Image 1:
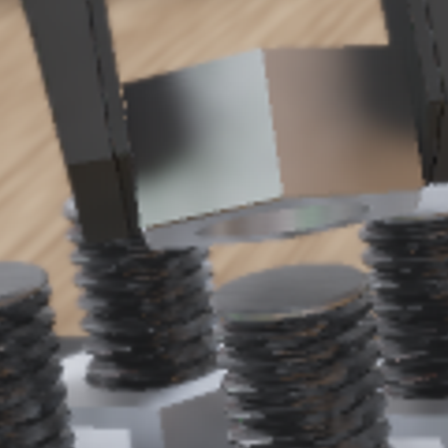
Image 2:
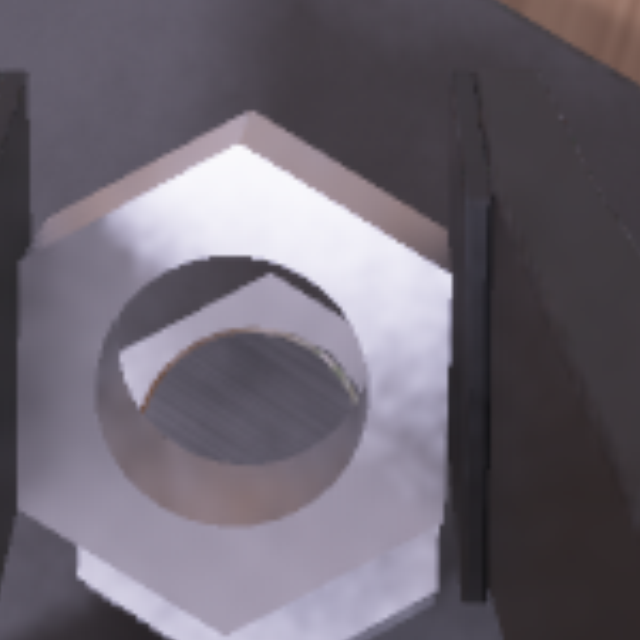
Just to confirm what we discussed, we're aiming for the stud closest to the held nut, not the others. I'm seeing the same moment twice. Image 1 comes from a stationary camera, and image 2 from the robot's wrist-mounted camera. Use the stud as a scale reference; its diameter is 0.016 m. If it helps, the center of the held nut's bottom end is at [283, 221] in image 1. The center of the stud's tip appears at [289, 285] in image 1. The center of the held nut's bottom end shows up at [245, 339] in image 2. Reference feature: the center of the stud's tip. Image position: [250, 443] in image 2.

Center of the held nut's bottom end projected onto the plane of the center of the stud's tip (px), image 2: [250, 357]
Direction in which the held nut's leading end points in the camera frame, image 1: [0.15, 0.97, -0.16]
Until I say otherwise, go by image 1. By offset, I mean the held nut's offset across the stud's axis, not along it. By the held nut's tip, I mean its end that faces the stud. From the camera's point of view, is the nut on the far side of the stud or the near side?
The near side
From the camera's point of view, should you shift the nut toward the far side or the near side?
The far side
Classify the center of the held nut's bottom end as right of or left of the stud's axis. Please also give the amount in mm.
Right, 0.4 mm
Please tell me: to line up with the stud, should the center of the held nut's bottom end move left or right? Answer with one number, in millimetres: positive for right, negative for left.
-0.4
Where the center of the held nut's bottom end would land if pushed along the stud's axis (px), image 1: [295, 301]
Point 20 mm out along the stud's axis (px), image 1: [260, 81]
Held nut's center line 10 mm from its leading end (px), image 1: [268, 115]
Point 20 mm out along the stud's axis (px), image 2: [237, 401]
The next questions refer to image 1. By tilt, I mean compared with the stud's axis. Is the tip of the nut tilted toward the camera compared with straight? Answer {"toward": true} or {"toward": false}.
{"toward": true}
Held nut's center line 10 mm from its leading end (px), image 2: [235, 376]
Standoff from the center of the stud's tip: 7.8 mm
